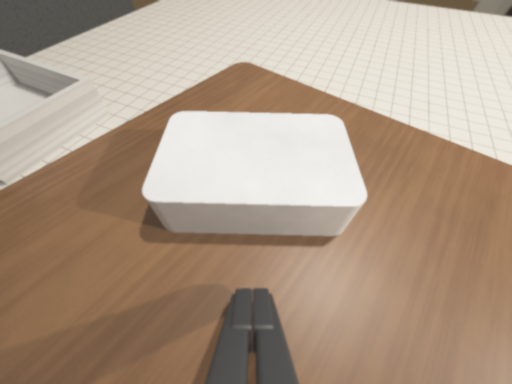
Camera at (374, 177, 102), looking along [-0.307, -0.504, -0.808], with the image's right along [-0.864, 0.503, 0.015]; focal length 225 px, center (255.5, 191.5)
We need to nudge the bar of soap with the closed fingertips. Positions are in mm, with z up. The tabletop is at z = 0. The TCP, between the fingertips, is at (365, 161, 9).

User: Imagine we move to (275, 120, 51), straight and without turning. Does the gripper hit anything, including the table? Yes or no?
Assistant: Yes
